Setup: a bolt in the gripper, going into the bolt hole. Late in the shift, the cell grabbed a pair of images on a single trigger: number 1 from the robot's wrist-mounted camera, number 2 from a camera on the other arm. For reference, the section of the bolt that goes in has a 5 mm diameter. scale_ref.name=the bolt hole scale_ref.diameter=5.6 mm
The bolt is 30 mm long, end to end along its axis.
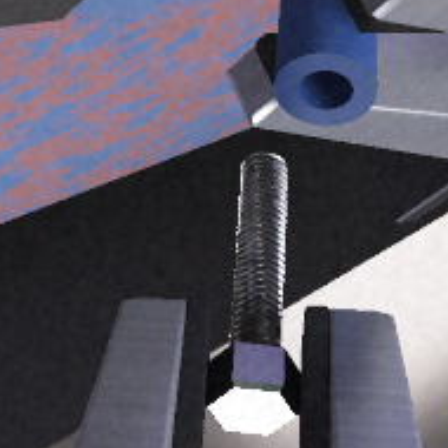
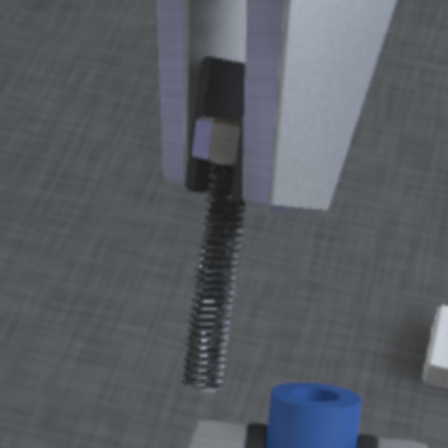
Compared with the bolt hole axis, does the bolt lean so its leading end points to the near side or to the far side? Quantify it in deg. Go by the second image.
near side, 1 degree

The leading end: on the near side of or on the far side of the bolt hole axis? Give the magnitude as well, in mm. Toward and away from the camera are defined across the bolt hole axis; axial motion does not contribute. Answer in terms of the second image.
near side, 1.6 mm

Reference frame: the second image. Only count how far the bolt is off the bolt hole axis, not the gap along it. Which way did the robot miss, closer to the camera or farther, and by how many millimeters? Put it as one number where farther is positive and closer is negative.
-1.6 mm

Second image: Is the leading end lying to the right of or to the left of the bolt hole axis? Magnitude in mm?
left, 13.1 mm

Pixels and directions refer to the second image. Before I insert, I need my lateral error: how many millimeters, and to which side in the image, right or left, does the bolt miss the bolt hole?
13.1 mm, left

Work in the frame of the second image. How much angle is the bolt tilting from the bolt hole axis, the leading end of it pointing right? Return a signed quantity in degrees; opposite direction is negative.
-3
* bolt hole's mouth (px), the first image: [325, 90]
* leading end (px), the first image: [264, 166]
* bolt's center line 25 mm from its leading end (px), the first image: [254, 364]
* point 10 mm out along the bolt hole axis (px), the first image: [322, 166]
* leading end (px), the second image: [201, 386]
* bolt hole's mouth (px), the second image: [316, 394]
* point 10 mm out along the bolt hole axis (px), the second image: [324, 309]
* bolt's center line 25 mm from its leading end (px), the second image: [231, 166]
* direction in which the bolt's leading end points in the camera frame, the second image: [-0.15, 0.98, 0.10]
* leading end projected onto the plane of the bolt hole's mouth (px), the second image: [200, 388]
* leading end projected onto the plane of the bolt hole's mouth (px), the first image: [265, 164]

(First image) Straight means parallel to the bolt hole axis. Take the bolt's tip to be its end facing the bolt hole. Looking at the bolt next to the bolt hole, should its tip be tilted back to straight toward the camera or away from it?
Its tip should be tilted back toward the camera.
